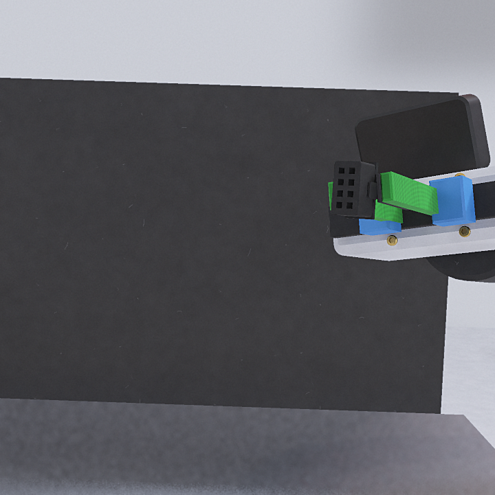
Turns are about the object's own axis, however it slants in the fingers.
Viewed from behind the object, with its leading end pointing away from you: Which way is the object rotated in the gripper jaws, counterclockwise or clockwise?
Counterclockwise
